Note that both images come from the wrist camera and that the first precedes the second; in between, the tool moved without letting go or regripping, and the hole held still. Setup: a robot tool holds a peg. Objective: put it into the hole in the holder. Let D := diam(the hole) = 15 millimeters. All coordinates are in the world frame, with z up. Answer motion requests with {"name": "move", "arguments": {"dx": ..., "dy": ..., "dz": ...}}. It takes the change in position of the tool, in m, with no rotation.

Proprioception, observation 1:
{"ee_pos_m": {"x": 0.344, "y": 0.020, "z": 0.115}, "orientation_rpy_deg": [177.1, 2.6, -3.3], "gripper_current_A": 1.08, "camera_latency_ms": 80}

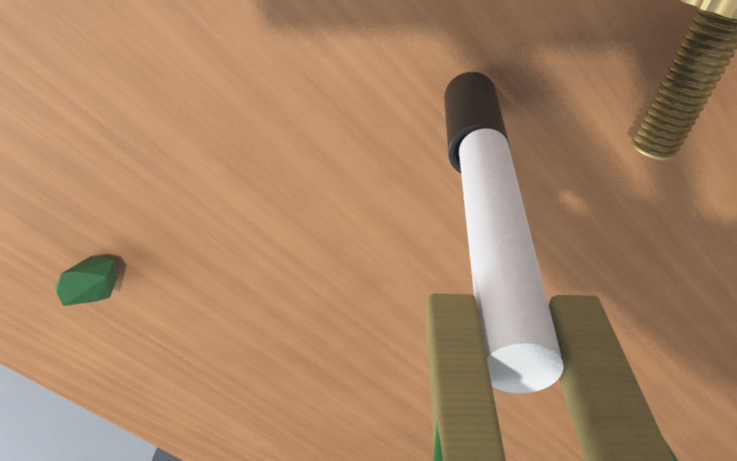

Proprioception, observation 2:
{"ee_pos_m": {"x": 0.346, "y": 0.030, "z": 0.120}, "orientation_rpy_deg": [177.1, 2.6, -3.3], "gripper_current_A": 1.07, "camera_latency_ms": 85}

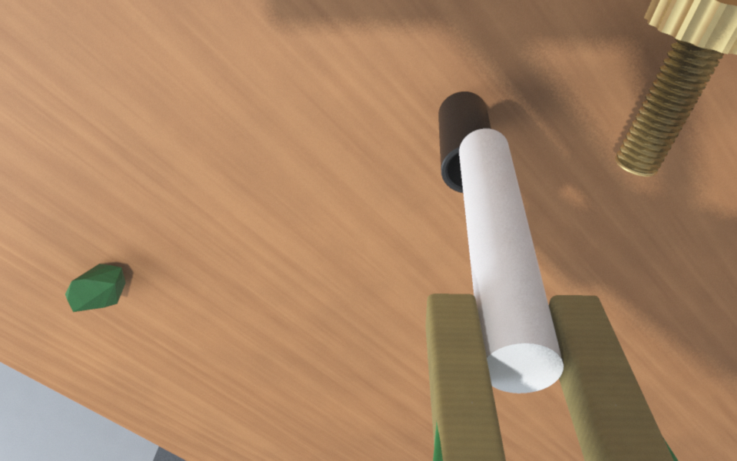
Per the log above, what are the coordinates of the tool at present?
{"x": 0.346, "y": 0.030, "z": 0.120}
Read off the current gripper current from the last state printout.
1.07 A
